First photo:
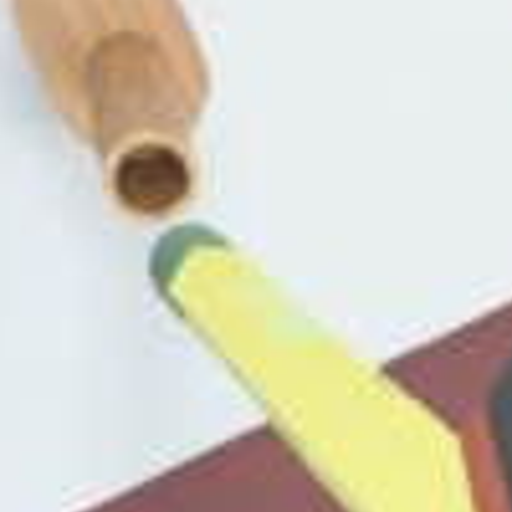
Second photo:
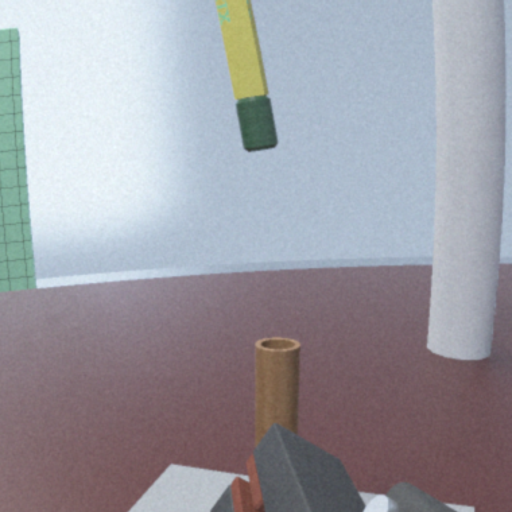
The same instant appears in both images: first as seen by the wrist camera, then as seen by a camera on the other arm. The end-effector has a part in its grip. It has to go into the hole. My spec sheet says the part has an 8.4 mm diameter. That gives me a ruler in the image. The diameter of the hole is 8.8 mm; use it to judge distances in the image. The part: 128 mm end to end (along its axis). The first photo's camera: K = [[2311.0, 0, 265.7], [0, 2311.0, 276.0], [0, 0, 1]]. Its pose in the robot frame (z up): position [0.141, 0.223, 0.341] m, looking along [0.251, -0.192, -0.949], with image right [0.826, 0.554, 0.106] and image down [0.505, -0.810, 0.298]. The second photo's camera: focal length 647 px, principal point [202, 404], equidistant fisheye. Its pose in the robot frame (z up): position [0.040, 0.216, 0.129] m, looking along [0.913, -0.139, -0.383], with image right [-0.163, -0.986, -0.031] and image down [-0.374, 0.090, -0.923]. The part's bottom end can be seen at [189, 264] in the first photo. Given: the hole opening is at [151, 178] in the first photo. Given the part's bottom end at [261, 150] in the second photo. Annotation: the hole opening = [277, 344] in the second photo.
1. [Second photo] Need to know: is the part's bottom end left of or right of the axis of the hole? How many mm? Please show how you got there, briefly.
Leading end at [261, 150], hole at [277, 344]
Gap along the axis ≈ 48.8 mm
Pushed straight in, it lands at [263, 347]
Its miss has a component of 14.2 px left
Scale that way ≈ 3.95 px/mm
Offset = 14.2 / 3.95 = 3.6 mm
=> left, 3.6 mm

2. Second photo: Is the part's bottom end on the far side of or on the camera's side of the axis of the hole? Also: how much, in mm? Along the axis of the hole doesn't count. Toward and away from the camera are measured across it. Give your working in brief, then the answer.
The second photo: leading end at [261, 150], hole at [277, 344]
The first photo: leading end at [189, 264], hole at [151, 178]
Let g be the gap along the axis, d the offset away from the second photo's camera, and s the offset to the right in the second photo
s ≈ -3.6 mm
In the second photo it looks 45.8 mm out along the axis: 0.95 g + 0.3 d = 45.8
In the first photo it looks 8.8 mm out along the axis: 0.26 g + 0.84 d + 0.47 s = 8.8
Solving: g = 49.1 mm, d = -2.7 mm
=> camera's side, 2.7 mm

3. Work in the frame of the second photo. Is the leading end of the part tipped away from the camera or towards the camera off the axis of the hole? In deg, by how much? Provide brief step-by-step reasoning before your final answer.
If it were straight, the part would be seen about 90° from end-on
It's seen about 88° from end-on
Its tail end leans 90 - 88 = 2° towards the camera, so its leading end points away from the camera
=> away, 2°

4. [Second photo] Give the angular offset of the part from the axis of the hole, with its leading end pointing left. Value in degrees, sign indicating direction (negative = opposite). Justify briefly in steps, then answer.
Leading end at [261, 150]
30 mm back along its center line: [238, 27]
If it were straight, that would be at [258, 26]
The difference has a component of 19.9 px left
At about 4.35 px/mm, that's 19.9 / 4.35 = 4.6 mm
Its tail end leans asin(4.6 / 30) = 9° that way, so its leading end points right
=> -9
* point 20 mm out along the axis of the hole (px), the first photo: [162, 226]
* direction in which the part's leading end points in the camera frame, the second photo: [0.18, 0.90, 0.39]
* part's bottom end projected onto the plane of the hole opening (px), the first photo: [158, 141]

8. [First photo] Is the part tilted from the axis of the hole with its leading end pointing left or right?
left

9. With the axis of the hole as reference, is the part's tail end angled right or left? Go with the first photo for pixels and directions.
right
